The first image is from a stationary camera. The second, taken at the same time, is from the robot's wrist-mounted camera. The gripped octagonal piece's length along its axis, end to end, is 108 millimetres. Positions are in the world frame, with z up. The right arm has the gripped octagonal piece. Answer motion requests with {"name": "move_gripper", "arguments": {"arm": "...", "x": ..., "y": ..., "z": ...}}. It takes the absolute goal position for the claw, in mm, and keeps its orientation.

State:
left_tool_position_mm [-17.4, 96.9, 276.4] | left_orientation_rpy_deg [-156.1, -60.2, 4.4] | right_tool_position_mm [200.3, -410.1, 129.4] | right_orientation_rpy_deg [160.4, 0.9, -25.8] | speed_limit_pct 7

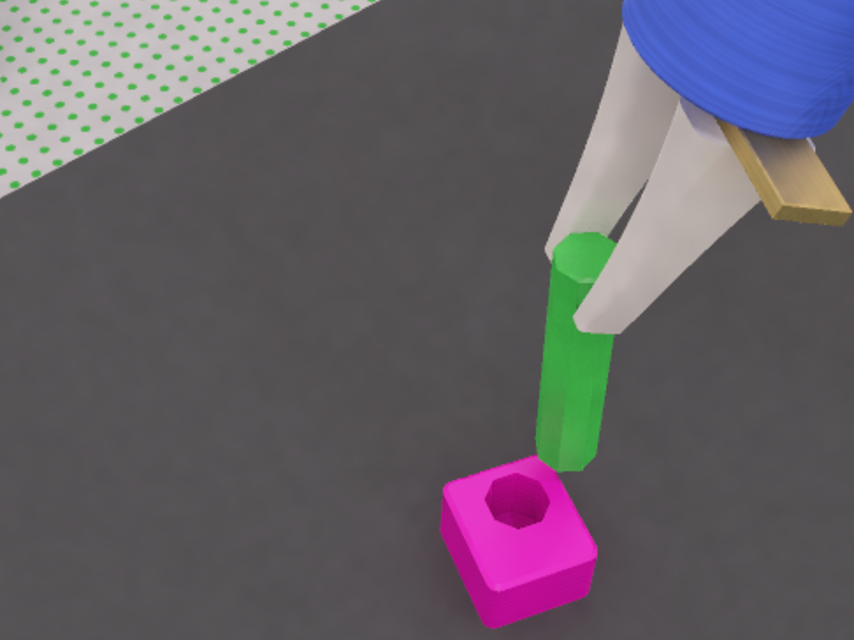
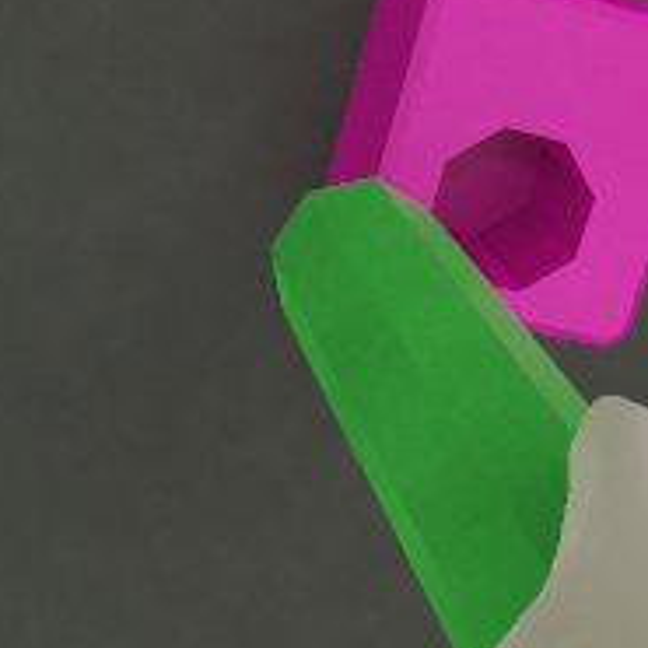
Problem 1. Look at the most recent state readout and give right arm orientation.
[160.4, 0.9, -25.8]
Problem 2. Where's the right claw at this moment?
[200.3, -410.1, 129.4]
